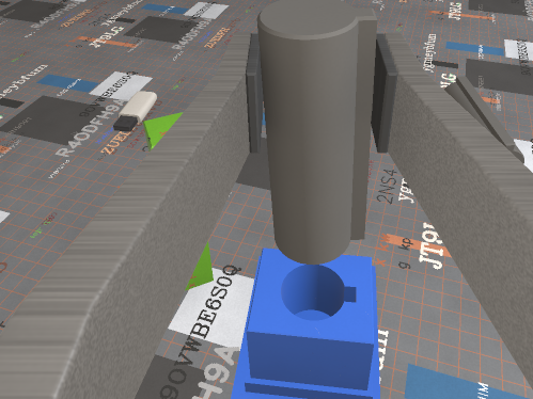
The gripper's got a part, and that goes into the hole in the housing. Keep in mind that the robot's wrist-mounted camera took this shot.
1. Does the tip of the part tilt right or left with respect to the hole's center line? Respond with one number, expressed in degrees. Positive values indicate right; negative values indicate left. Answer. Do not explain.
+1.8

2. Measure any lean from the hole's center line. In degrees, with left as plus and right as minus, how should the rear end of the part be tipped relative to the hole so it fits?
-1.8°

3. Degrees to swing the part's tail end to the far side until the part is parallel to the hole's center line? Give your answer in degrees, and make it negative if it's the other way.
-0.1

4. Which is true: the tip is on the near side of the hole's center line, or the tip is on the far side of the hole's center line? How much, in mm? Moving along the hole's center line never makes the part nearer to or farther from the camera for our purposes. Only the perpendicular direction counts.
near side, 10.2 mm

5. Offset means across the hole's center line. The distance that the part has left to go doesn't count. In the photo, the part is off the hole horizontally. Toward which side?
The left side

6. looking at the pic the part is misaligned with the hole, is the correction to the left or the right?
to the right

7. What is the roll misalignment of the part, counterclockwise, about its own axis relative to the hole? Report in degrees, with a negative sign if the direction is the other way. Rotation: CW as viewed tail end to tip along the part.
+6.3

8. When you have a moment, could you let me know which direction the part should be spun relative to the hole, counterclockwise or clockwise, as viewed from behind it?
Clockwise

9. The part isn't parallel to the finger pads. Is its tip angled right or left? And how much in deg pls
right, 2.2°
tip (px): (312, 234)
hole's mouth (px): (313, 290)
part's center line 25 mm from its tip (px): (311, 175)
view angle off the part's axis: 41.6°
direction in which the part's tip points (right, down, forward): [0.04, 0.85, 0.53]
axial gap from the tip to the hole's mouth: 42.4 mm
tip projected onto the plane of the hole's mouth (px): (310, 315)
